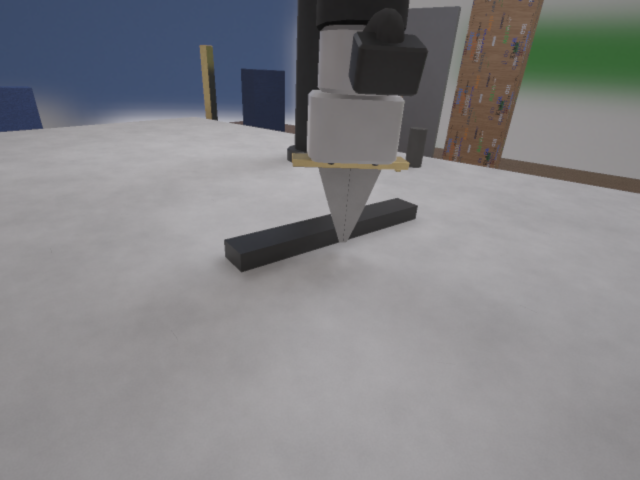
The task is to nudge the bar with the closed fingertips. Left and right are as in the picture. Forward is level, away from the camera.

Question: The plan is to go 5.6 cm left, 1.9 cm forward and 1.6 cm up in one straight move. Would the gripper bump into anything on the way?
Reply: Yes
